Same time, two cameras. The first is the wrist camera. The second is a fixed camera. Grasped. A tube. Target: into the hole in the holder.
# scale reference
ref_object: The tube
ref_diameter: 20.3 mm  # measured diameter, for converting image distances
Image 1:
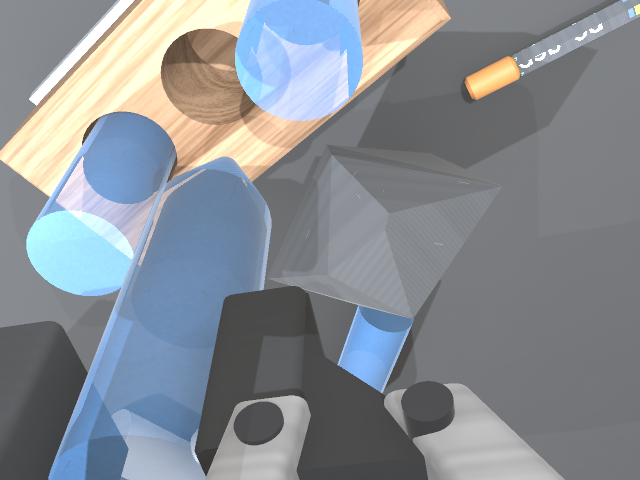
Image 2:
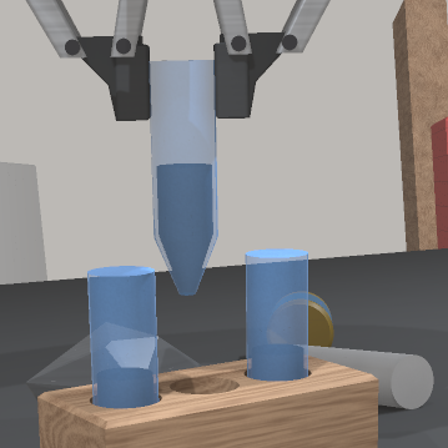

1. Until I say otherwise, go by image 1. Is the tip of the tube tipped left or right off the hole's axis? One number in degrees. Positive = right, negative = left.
0.0

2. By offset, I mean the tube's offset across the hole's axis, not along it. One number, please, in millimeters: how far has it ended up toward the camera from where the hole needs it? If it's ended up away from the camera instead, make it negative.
-4 mm

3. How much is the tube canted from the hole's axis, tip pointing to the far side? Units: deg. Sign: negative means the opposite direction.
0.0
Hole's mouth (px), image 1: x=211, y=78
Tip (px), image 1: x=225, y=168
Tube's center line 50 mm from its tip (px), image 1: x=179, y=352
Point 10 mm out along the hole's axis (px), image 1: x=205, y=97
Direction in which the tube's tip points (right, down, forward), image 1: [0.01, -0.58, 0.82]
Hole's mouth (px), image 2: x=204, y=385
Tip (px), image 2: x=187, y=294
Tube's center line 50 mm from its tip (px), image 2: x=183, y=134
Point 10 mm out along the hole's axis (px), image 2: x=203, y=355
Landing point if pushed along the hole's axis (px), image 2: x=189, y=380
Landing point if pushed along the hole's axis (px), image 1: x=241, y=105
